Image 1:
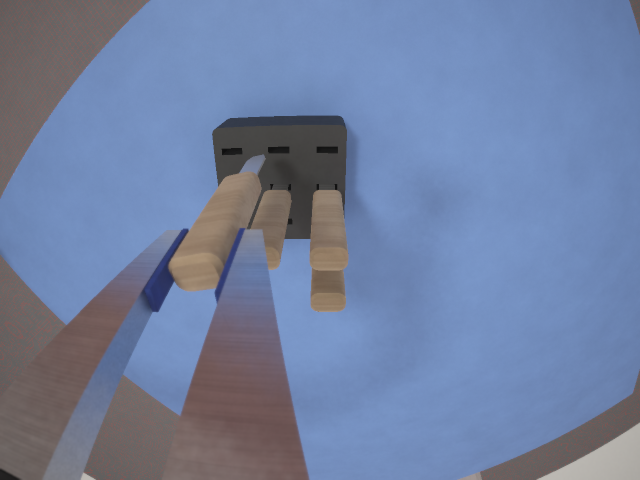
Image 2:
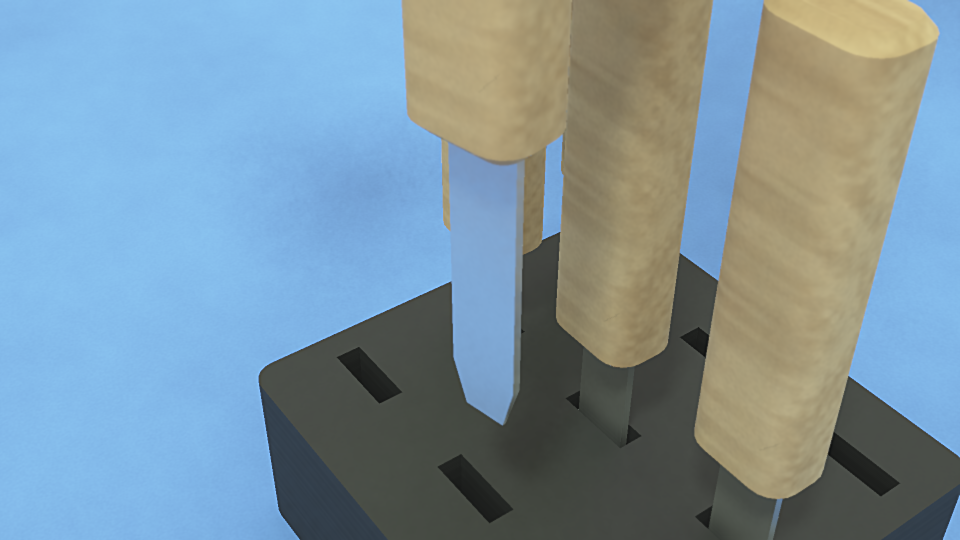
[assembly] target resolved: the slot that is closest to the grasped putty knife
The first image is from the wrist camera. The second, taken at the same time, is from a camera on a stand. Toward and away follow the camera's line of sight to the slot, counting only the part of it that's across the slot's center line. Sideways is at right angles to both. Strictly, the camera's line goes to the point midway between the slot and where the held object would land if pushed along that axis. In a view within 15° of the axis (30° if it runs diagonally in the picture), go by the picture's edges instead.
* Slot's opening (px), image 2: [474, 487]
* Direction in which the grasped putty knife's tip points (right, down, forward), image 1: [0.00, -0.51, 0.86]
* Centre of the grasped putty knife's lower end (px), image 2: [486, 412]
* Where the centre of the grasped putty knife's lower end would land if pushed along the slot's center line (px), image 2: [485, 536]
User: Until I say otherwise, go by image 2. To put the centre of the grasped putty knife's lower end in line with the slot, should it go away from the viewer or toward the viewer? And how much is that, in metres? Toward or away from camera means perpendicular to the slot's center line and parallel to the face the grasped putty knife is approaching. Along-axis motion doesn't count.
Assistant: 0.0103 m away
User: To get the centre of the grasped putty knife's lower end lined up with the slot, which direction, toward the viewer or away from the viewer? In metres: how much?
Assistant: 0.0103 m away
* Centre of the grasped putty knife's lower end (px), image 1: [258, 156]
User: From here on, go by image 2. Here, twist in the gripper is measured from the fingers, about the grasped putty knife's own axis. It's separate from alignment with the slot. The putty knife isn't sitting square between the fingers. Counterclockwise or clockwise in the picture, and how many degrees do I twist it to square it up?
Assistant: Clockwise, 11.4°
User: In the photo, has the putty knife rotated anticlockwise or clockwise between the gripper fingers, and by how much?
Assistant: It has rotated 11.4° anticlockwise between the fingers.
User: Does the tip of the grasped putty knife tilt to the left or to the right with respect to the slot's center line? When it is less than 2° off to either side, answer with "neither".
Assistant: neither
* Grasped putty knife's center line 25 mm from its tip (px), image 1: [251, 169]
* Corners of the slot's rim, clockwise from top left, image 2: [437, 466], [461, 454], [513, 509], [489, 523]
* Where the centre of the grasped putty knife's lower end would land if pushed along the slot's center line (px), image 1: [265, 144]
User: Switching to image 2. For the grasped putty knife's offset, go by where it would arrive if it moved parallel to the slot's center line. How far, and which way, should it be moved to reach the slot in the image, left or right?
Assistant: 1.8 mm left
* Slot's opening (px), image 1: [278, 150]
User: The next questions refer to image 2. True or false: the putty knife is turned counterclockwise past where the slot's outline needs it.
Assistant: True
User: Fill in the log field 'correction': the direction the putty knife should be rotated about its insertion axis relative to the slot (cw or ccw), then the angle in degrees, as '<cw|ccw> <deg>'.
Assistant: cw 11.4
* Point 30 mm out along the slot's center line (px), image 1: [273, 163]
